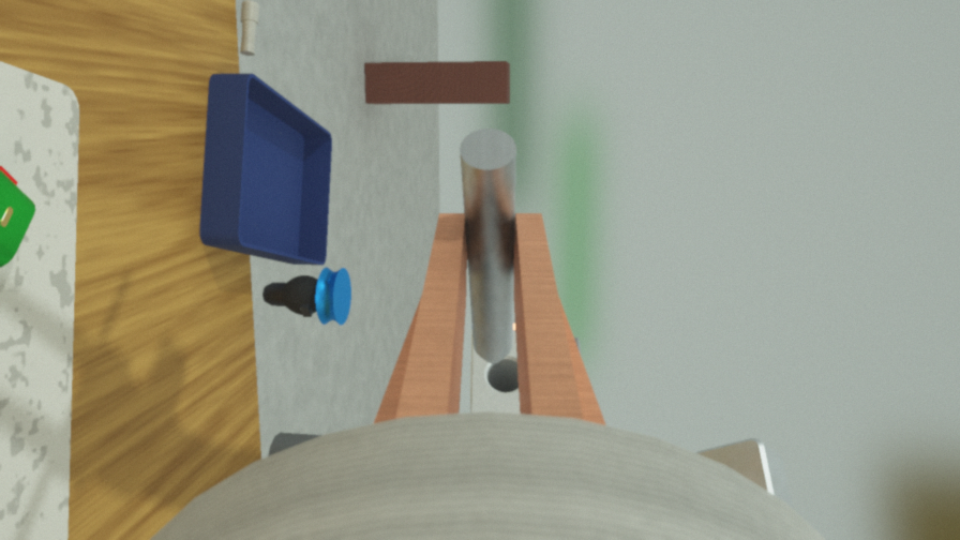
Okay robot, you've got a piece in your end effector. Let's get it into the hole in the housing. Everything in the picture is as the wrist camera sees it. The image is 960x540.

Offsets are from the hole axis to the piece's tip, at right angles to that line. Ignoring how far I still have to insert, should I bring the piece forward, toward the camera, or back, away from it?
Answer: I should bring it back.
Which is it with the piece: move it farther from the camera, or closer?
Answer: Move it farther from the camera, 3.3 mm.
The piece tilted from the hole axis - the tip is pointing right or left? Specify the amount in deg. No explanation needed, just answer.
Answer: right, 1°
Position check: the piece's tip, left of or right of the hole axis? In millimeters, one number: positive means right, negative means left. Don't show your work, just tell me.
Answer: -3.2
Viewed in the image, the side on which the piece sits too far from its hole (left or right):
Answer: Left
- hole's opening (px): [505, 374]
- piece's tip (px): [493, 354]
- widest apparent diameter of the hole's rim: 37 px
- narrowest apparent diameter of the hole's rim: 33 px
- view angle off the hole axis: 27°
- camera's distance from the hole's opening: 20.6 cm
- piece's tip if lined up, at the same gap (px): [506, 343]
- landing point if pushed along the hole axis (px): [492, 385]
